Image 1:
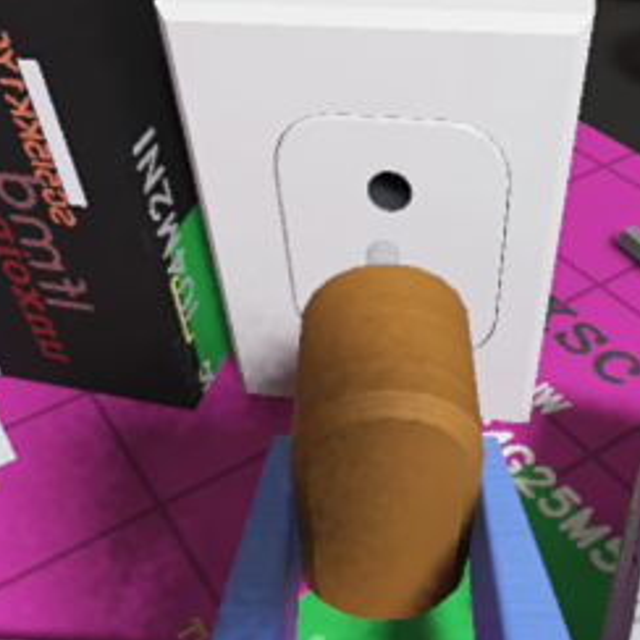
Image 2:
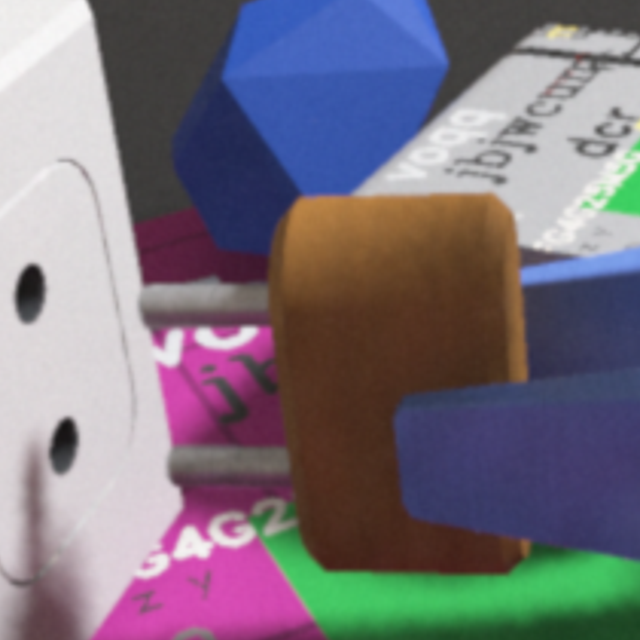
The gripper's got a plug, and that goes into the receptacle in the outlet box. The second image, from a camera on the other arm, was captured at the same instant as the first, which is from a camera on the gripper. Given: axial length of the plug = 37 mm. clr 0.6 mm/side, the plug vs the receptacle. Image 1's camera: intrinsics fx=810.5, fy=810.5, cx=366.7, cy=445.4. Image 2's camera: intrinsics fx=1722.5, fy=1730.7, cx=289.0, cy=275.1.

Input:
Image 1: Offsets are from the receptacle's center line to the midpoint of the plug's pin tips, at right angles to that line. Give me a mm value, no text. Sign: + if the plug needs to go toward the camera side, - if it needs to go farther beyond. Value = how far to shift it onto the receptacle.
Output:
1
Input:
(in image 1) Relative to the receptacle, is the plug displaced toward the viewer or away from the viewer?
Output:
Away from the viewer
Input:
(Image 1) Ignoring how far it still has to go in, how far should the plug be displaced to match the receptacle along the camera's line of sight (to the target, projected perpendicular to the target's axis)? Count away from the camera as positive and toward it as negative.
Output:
-1 mm
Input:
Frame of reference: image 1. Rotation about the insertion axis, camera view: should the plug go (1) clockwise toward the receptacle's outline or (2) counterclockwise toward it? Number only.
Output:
2
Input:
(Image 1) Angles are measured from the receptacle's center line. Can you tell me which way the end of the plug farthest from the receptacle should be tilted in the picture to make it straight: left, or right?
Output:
Left
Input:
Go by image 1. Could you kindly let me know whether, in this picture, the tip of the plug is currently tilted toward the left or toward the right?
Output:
The tip is tilted toward the left.
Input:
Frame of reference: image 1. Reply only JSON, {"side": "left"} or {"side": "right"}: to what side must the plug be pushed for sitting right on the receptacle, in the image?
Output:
{"side": "left"}
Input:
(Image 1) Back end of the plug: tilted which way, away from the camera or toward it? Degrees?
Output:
Toward the camera, 3°
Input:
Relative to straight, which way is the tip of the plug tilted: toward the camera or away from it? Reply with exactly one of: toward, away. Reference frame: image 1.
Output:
away
